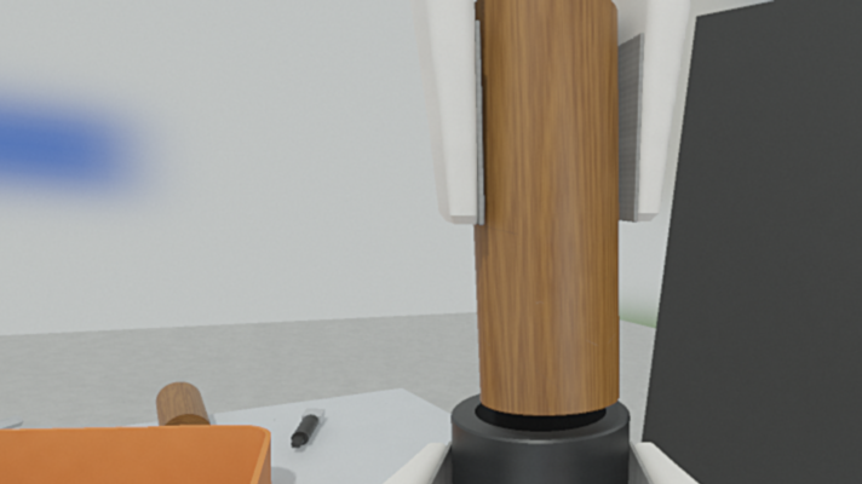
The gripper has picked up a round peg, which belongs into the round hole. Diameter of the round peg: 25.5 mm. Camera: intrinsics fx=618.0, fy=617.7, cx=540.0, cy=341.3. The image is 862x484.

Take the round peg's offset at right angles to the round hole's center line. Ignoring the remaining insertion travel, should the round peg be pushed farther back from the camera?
Yes.

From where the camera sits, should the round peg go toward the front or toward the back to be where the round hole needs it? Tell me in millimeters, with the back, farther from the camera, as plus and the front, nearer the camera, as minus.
+7.0 mm

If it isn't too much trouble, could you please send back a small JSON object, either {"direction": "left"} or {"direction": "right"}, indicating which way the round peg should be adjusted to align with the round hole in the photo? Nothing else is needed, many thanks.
{"direction": "left"}

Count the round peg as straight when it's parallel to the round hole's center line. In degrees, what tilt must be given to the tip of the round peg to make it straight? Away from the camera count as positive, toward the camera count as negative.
+2.6°

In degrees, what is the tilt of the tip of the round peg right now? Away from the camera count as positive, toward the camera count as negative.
-2.6°
